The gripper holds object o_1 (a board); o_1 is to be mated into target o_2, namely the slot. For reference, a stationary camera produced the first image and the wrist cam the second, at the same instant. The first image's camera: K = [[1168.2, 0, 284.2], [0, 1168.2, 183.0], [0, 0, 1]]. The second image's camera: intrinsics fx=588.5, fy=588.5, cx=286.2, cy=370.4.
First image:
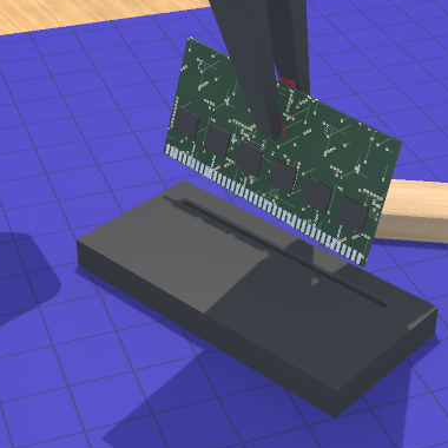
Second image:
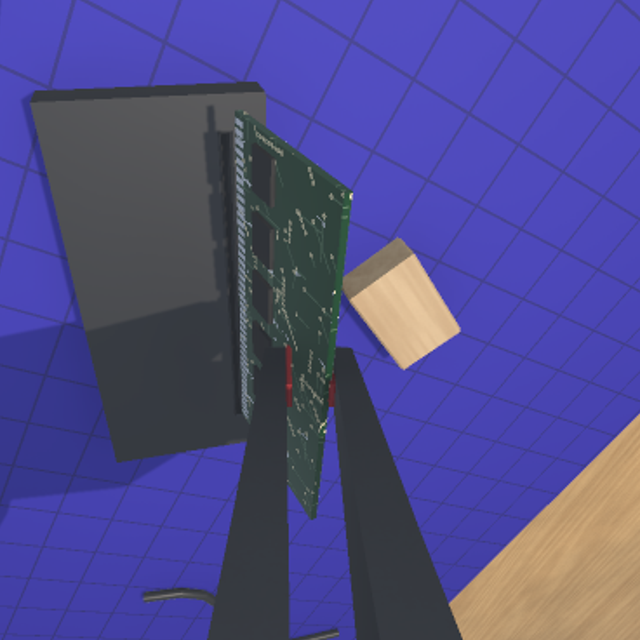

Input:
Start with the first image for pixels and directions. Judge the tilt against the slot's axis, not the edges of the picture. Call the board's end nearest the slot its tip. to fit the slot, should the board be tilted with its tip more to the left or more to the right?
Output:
right
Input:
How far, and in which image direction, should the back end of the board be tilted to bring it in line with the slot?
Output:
12° to the left
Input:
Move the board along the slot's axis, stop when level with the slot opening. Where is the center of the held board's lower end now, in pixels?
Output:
(257, 237)
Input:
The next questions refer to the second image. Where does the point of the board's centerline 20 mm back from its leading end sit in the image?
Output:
(278, 335)
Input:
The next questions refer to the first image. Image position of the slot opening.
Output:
(278, 249)
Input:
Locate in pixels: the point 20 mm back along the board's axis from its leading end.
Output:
(272, 150)
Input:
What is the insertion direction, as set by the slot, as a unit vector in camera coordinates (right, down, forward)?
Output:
[-0.03, 0.85, 0.53]
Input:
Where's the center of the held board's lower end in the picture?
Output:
(258, 206)
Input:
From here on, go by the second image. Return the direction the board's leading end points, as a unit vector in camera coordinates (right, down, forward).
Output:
[-0.46, -0.60, 0.66]
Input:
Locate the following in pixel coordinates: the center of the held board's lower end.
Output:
(241, 290)
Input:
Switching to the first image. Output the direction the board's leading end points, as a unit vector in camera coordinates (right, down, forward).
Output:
[-0.23, 0.89, 0.39]
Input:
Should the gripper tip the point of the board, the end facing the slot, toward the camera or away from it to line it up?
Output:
Away from it
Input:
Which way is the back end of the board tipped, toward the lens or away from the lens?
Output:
Away from the lens
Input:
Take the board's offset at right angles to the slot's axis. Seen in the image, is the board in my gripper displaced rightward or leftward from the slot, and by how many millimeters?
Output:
Leftward, 6.8 mm
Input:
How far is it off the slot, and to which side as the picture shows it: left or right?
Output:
6.8 mm to the left
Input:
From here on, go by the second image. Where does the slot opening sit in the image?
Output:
(233, 298)
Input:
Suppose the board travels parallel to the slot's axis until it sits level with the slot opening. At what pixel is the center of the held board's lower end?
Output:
(233, 267)
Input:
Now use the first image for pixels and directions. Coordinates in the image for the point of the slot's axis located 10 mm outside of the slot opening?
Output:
(279, 223)
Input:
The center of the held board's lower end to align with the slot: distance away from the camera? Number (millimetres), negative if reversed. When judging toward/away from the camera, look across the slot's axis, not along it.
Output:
-6.2
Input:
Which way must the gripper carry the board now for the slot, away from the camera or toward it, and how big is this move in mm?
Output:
Toward the camera, 6.2 mm.
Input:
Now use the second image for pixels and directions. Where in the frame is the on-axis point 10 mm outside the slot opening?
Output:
(240, 317)
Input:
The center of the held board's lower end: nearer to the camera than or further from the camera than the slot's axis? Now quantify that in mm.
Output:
nearer, 8.8 mm
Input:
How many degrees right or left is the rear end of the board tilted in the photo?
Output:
13° right.
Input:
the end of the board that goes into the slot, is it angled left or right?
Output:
left
